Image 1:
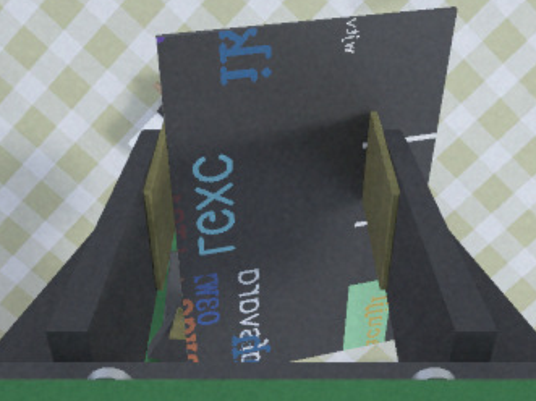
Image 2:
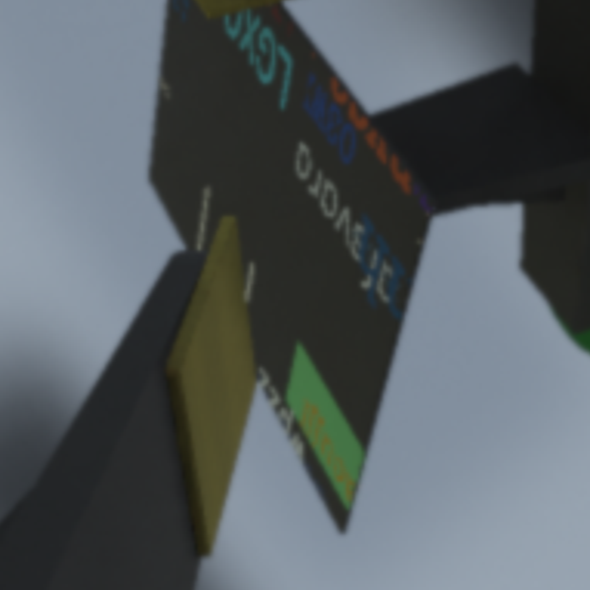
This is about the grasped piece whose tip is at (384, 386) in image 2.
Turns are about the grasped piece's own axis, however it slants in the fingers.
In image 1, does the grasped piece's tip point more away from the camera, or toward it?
Away
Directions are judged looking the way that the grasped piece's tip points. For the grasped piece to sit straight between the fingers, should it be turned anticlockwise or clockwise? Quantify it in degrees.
Clockwise, 15.1 degrees
